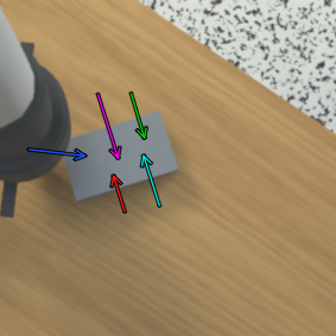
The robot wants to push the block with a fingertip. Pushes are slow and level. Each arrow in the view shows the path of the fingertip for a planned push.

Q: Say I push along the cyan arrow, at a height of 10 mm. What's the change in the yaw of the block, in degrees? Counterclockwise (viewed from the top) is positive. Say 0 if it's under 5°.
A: 29

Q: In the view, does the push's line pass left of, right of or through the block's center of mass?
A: Right of it

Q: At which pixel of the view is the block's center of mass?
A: (117, 158)

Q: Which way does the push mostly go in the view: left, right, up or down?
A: up

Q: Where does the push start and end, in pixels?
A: From (159, 206) to (143, 155)
